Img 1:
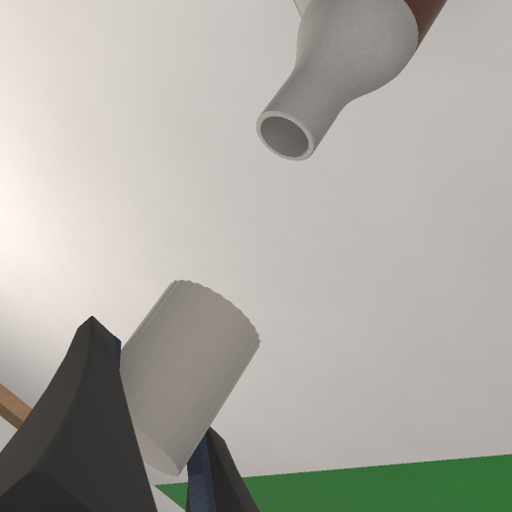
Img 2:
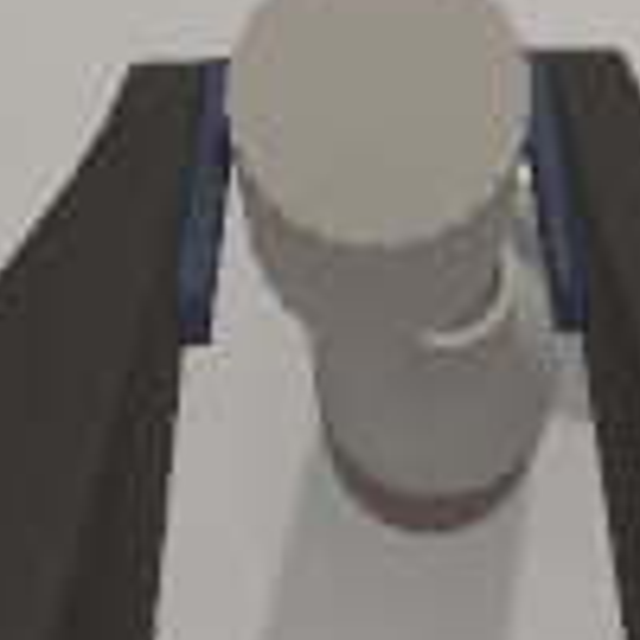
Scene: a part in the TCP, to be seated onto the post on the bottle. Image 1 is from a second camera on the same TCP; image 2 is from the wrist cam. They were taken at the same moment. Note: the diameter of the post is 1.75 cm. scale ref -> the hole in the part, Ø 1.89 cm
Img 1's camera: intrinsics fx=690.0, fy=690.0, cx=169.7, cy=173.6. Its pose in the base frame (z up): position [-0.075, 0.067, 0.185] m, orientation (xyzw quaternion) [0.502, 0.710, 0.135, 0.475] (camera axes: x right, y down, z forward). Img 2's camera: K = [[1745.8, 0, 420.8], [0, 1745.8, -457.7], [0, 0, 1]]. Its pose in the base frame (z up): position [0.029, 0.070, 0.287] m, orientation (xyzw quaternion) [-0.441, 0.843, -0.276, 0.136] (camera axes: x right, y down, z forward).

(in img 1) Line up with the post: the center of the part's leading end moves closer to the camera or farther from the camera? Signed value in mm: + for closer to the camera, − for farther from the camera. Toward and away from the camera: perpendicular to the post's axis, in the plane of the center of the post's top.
-4.3
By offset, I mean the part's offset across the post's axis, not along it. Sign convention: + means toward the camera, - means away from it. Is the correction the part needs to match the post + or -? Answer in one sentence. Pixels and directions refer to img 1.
The correction is -.
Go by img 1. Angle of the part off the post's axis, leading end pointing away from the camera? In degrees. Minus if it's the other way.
-1
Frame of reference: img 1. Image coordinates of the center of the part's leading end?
(213, 316)
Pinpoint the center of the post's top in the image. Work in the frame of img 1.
(284, 137)
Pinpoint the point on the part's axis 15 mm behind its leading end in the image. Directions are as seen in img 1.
(175, 371)
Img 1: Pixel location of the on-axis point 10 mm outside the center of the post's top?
(266, 161)
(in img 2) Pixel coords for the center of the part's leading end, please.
(377, 210)
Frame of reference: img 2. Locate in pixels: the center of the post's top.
(444, 269)
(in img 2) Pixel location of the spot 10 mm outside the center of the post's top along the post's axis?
(446, 248)
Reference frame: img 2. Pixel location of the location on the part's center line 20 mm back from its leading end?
(378, 137)
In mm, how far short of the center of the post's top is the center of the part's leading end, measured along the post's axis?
56.3 mm
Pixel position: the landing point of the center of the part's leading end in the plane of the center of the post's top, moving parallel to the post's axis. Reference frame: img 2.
(381, 343)
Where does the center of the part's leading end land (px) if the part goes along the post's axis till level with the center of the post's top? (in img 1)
(322, 149)
